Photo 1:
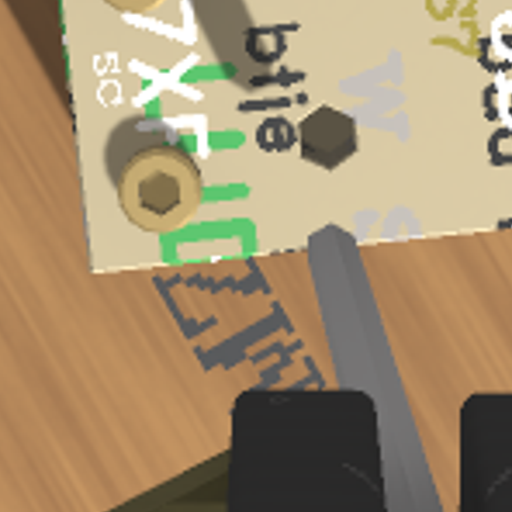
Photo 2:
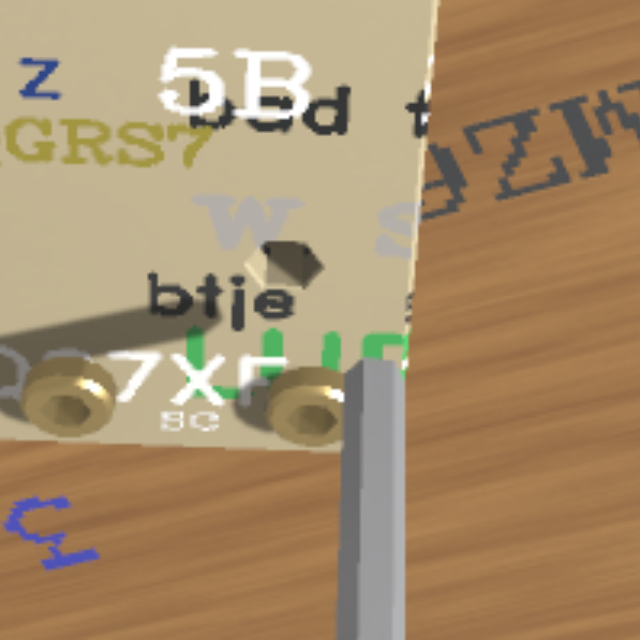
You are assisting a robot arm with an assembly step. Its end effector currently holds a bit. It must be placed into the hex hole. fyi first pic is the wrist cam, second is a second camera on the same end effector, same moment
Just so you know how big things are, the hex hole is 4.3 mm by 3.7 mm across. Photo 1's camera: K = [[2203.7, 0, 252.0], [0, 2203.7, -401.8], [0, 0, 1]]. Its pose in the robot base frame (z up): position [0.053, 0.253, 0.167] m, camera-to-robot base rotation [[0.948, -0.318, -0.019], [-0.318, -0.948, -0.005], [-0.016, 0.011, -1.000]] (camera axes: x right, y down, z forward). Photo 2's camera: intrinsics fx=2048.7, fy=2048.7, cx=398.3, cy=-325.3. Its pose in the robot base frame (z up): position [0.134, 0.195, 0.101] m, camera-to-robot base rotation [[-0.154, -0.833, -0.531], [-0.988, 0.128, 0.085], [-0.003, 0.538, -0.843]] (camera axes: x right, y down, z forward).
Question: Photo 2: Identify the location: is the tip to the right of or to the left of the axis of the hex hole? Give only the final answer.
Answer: right

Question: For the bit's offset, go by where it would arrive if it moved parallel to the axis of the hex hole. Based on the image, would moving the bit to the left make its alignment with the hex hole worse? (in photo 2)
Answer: No

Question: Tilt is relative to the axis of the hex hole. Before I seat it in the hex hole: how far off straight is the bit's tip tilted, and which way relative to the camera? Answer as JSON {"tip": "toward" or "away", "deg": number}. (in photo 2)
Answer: {"tip": "away", "deg": 4}

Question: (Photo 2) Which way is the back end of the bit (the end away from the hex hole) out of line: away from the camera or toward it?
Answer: Toward it

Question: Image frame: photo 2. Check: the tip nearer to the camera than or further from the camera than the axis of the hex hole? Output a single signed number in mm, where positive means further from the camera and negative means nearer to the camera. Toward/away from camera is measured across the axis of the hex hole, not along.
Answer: 1

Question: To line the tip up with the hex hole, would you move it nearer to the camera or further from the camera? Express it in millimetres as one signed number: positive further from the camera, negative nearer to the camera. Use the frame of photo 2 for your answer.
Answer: -1
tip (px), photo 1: (331, 247)
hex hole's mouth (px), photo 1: (326, 136)
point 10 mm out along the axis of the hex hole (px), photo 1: (329, 177)
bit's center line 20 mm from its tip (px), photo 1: (361, 355)
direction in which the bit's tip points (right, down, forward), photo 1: [-0.05, 0.00, 1.00]
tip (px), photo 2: (374, 374)
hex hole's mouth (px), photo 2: (284, 265)
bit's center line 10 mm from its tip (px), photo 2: (372, 528)
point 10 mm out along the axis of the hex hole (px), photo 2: (274, 411)
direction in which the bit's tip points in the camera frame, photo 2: [0.00, -0.48, 0.88]
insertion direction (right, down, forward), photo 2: [0.00, -0.54, 0.84]
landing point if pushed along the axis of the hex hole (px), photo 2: (376, 275)
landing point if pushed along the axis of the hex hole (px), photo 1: (329, 216)

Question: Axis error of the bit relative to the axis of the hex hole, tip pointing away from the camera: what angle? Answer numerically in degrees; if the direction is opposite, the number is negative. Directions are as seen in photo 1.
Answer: 0
